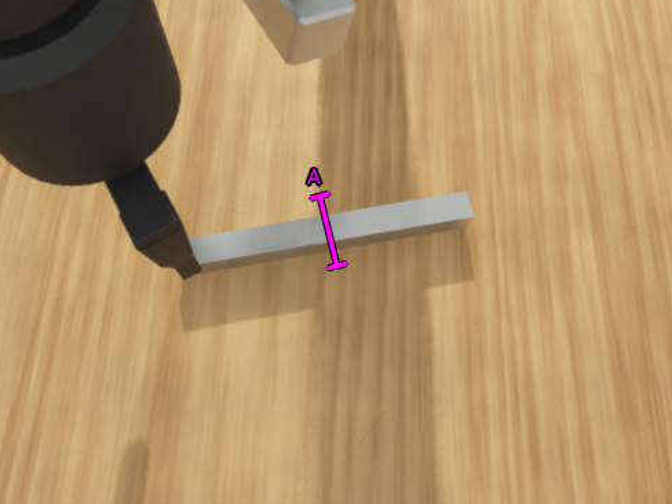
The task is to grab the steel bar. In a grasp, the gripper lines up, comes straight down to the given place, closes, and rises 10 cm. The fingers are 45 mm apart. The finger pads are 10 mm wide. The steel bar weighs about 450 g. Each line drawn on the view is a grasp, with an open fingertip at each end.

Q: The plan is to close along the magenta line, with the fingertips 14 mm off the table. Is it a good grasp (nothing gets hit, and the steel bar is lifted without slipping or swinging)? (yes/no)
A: yes
